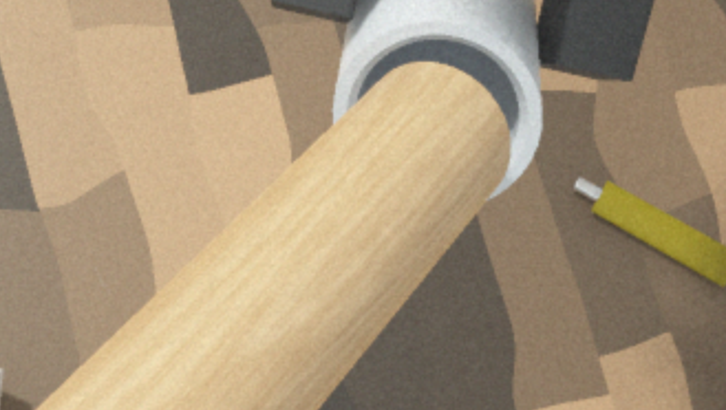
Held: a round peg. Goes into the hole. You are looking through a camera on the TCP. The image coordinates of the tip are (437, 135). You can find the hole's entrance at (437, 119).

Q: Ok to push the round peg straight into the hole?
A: No. Swing the round peg's rear end 21 degrees right, pivoting on its tip. Then push it straight in.

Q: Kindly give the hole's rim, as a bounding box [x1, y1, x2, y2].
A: [355, 43, 519, 191]

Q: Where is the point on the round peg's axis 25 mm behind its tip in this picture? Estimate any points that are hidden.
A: (345, 236)

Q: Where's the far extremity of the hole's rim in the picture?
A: (433, 191)

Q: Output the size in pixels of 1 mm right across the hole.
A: 8.5

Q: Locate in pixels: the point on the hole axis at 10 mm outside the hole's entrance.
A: (435, 158)

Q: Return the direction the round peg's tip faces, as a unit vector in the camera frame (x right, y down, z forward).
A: [0.37, -0.52, 0.77]

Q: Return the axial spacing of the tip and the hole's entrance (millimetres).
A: 4.0

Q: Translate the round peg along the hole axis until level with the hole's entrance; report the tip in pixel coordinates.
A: (438, 120)

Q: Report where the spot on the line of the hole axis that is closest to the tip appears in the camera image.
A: (436, 134)
